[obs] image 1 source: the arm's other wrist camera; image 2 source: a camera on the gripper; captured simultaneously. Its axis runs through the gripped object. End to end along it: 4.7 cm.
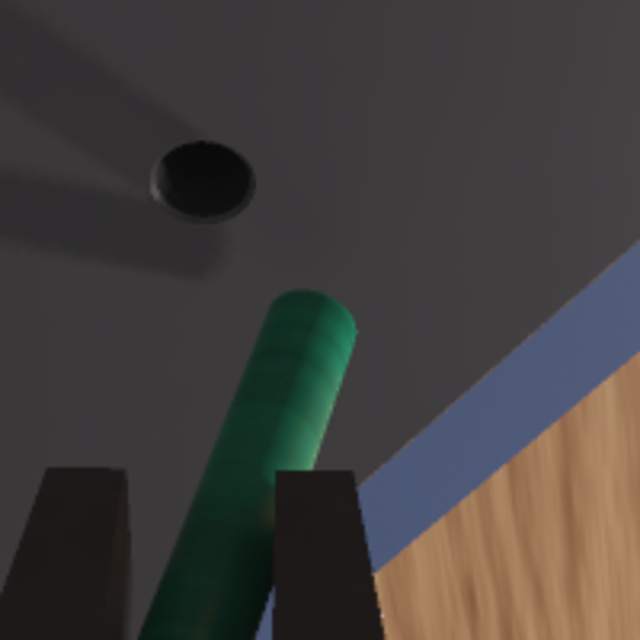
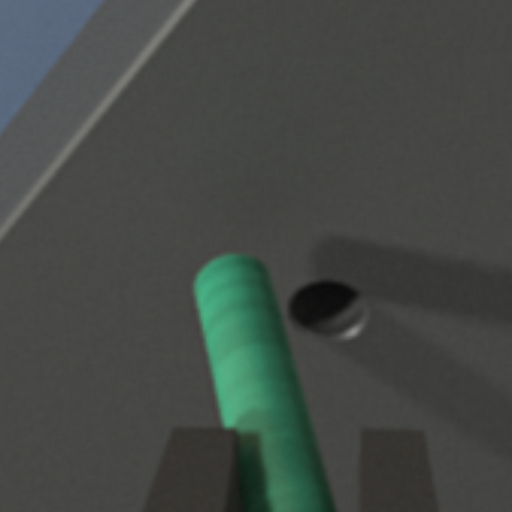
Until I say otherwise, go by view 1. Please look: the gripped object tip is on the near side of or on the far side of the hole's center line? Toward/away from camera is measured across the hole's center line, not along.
far side

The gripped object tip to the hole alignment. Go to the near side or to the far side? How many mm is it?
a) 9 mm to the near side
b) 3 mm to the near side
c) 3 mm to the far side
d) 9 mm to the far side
a

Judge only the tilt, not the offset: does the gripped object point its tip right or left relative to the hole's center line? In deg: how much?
right, 13.9°

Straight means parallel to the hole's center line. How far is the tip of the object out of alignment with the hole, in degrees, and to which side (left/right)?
13.9 degrees, right

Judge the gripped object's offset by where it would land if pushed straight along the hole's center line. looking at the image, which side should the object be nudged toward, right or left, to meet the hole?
left
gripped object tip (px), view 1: (311,325)
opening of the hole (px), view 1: (202,183)
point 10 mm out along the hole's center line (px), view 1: (196,264)
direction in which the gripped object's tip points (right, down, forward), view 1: [0.24, -0.56, 0.79]
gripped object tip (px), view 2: (233,284)
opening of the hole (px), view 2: (327,311)
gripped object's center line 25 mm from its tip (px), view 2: (281,478)
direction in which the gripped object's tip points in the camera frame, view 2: [-0.24, -0.54, 0.80]
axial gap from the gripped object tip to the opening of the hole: 6 mm
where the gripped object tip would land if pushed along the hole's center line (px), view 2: (238,241)
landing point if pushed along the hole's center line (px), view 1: (311,272)

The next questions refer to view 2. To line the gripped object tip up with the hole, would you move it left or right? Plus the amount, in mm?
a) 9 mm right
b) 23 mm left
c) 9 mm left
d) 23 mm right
a

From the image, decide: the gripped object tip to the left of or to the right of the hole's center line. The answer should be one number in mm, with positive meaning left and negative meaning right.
+9
